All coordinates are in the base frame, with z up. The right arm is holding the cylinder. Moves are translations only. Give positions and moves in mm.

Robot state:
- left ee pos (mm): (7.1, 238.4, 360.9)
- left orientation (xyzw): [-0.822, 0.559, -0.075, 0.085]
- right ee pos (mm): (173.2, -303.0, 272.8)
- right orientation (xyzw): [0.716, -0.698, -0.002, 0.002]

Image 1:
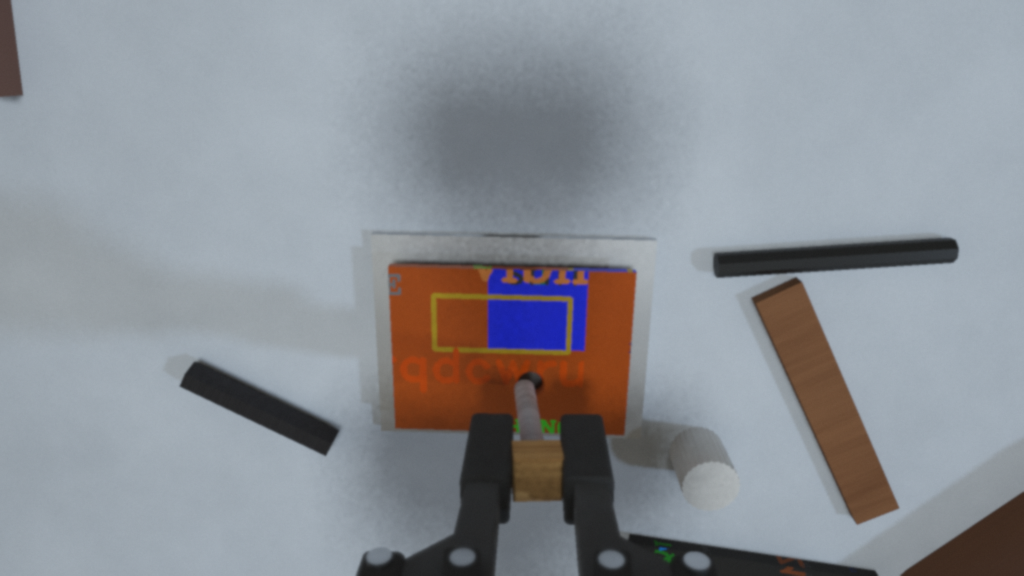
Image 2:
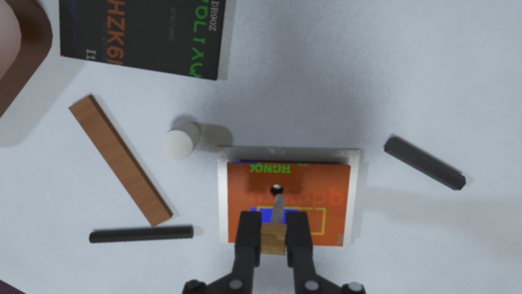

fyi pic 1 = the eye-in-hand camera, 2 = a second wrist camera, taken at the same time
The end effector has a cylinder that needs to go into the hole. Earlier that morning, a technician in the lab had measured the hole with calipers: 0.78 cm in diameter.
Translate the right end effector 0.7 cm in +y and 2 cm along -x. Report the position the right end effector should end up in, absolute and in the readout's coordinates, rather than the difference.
(153.2, -296.0, 272.8)
